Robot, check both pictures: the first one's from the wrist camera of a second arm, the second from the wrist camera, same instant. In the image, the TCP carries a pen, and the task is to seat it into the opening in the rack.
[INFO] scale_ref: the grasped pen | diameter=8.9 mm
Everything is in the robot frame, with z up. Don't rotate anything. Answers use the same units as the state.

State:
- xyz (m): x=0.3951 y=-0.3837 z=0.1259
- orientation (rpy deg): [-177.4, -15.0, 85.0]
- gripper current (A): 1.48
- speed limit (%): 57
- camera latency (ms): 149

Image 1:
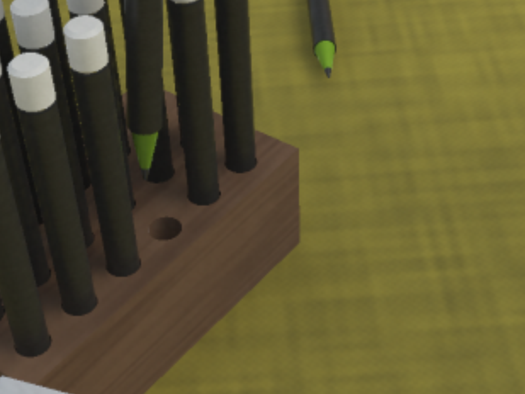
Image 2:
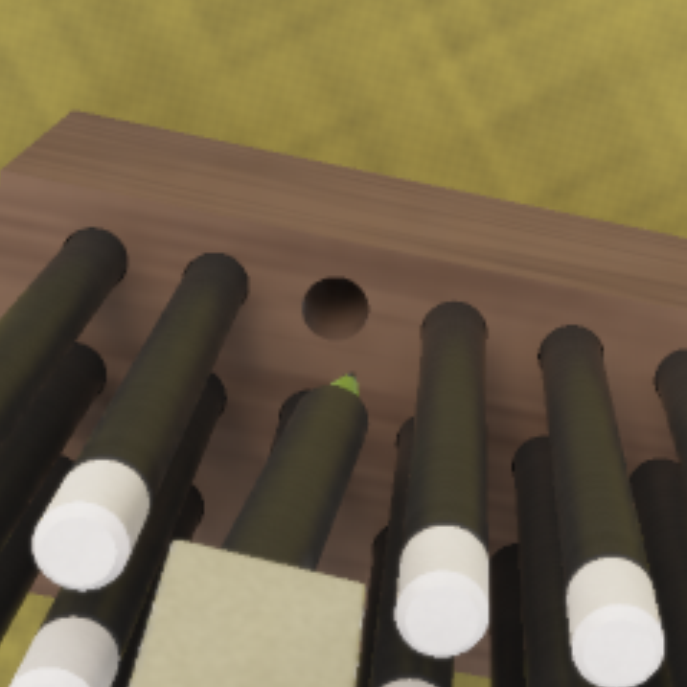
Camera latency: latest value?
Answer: 149 ms
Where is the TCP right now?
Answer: x=0.3951 y=-0.3837 z=0.1259
